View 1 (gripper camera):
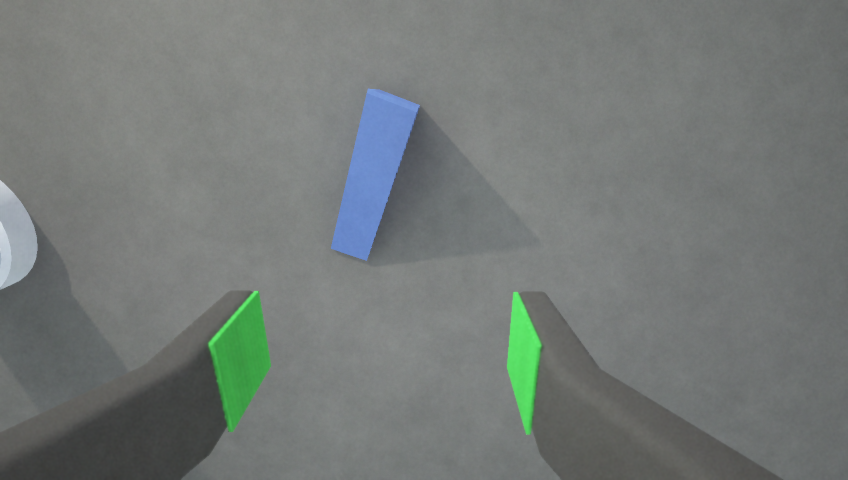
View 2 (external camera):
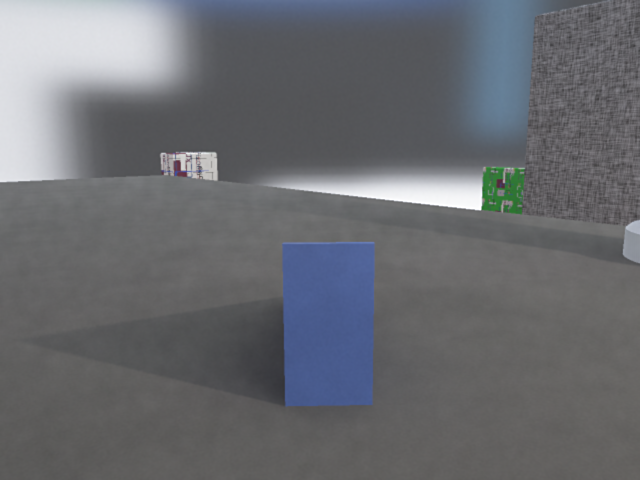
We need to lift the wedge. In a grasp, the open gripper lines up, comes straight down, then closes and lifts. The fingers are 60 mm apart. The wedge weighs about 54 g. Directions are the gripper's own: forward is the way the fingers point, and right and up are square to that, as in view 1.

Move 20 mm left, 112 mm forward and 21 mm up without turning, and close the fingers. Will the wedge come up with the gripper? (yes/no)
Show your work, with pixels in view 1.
Open fingertips: (307, 165) and (428, 165)
Their height above the table: 41 mm
Way in: clear.
Between the pads: nothing. They close 2 mm short of it.
Answer: no

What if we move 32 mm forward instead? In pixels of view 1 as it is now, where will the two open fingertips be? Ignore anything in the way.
(302, 274) and (489, 274)

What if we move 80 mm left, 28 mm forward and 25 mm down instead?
(73, 345) and (250, 346)

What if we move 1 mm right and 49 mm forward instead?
(320, 254) and (486, 254)
